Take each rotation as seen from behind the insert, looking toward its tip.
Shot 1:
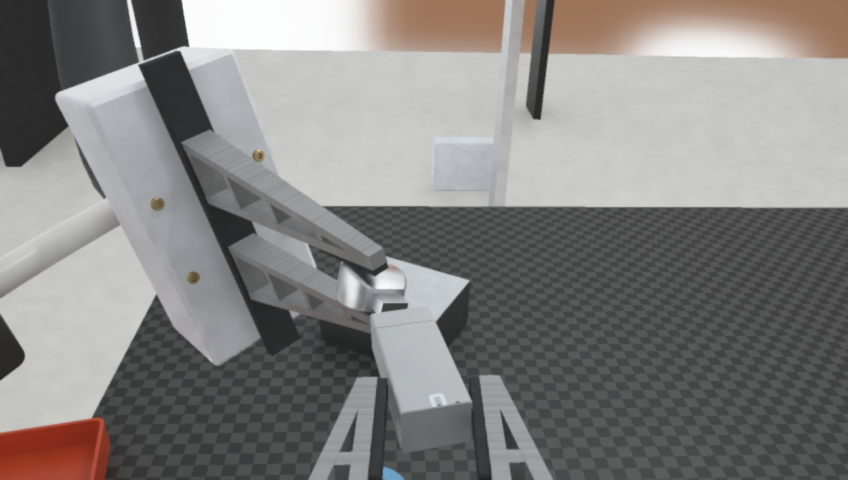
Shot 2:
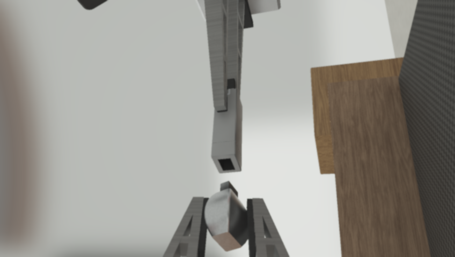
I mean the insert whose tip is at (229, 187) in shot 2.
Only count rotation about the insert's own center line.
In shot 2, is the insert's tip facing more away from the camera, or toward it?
Away
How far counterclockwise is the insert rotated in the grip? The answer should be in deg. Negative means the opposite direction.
+30
